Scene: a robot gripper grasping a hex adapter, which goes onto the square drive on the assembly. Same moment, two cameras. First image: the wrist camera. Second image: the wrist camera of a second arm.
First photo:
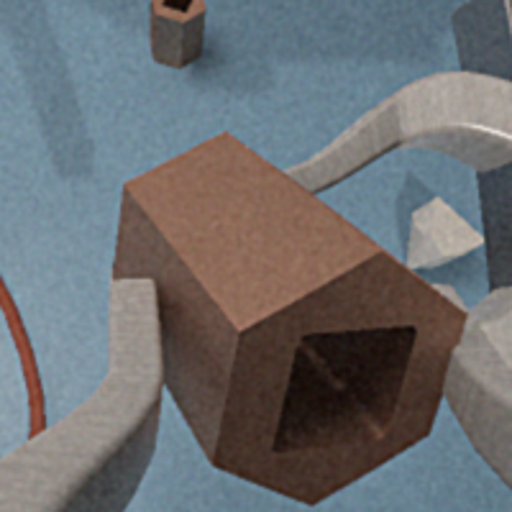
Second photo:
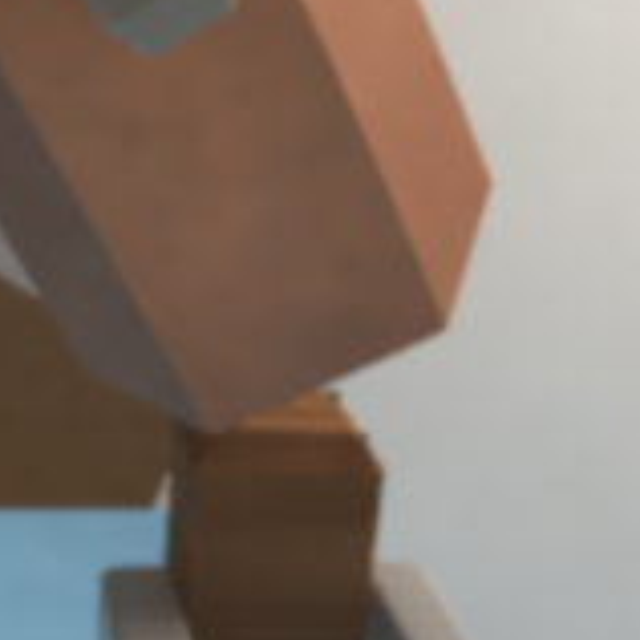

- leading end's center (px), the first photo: (208, 236)
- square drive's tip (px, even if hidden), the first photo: (185, 242)
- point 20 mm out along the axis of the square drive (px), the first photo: (203, 225)
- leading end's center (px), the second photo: (290, 282)
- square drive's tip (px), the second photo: (276, 410)
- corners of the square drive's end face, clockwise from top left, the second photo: (191, 384), (337, 388), (370, 438), (207, 435)
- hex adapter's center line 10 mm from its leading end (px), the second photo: (225, 151)
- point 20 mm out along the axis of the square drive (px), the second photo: (295, 107)
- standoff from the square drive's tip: 9.1 mm
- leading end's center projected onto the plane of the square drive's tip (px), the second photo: (279, 420)
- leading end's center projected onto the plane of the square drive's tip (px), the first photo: (199, 243)
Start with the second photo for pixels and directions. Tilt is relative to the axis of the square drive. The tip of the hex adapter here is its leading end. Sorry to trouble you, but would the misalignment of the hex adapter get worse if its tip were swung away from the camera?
Yes
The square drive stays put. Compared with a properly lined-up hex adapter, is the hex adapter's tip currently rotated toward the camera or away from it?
The tip is rotated 21° away from the camera.
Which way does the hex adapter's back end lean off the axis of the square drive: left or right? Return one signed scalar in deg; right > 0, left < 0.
-26
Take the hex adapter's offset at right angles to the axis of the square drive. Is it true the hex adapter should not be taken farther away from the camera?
No
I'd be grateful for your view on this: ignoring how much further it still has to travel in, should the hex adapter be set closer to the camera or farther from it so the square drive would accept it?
farther
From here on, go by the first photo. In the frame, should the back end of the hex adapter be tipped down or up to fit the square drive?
up
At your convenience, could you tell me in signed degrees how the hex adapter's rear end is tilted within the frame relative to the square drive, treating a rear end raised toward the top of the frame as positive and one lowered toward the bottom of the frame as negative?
-29°
